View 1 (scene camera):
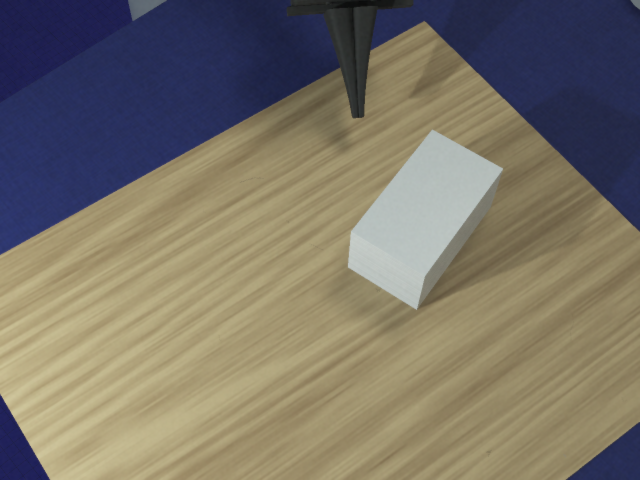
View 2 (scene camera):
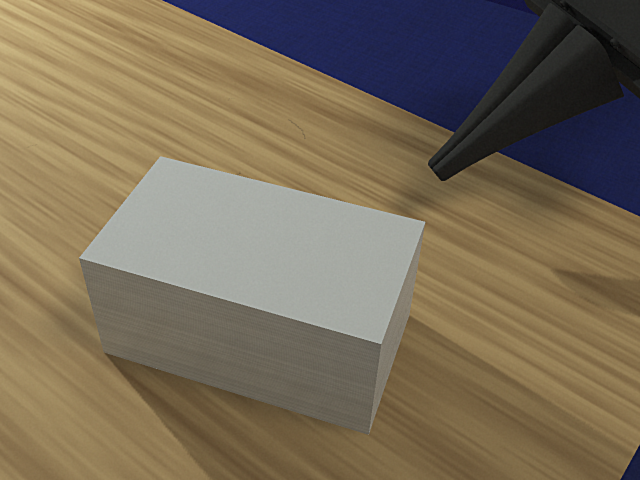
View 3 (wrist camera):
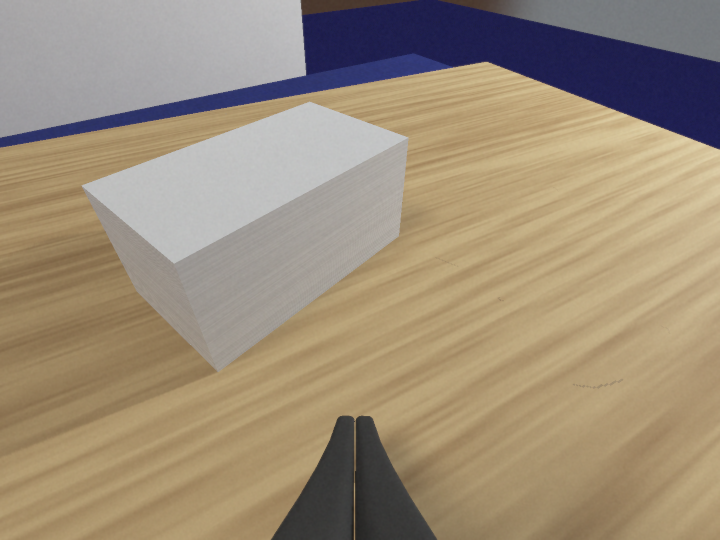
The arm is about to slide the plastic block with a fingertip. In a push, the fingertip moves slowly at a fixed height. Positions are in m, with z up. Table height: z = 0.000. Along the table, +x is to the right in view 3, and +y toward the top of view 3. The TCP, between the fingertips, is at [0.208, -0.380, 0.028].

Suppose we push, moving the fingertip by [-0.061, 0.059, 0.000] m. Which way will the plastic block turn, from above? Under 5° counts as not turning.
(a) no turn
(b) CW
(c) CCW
b

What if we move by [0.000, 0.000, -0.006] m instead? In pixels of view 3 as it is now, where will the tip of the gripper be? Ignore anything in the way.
[355, 440]
